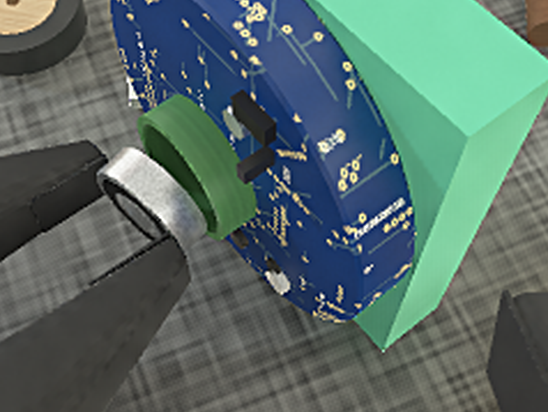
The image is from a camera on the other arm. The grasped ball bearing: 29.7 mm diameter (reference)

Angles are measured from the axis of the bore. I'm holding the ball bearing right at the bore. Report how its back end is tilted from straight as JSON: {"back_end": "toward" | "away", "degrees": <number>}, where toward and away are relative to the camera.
{"back_end": "toward", "degrees": 3}

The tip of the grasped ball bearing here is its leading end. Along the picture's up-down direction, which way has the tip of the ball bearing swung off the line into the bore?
Upward

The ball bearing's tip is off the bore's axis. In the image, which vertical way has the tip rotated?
Up
